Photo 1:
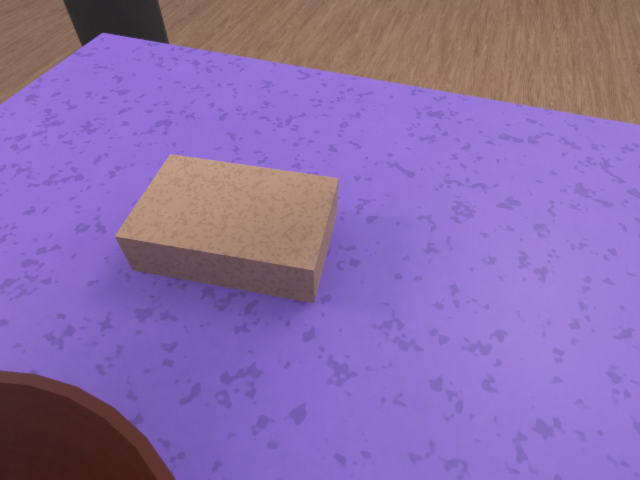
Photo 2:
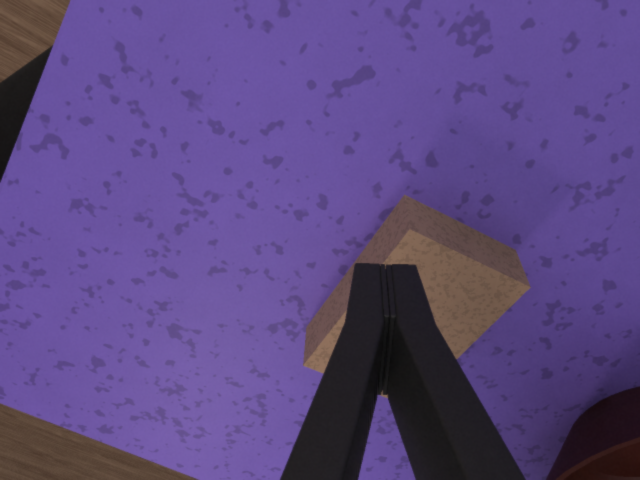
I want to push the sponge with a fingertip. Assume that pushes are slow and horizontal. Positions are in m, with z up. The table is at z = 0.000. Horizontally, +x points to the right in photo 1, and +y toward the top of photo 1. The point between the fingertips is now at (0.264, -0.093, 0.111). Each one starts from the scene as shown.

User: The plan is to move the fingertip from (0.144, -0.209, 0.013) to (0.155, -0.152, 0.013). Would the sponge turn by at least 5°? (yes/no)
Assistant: yes

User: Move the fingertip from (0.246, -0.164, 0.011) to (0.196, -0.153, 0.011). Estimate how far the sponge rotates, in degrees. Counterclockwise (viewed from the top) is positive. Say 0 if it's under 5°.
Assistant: -9

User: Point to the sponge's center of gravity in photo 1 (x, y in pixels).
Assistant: (237, 223)

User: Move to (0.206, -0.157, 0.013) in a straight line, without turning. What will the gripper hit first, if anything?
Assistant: The sponge

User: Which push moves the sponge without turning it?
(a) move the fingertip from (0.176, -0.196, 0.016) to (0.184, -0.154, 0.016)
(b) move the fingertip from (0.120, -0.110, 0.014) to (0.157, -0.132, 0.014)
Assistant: (b)

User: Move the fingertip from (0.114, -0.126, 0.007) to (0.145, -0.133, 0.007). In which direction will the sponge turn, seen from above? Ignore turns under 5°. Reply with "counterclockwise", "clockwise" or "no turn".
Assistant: no turn
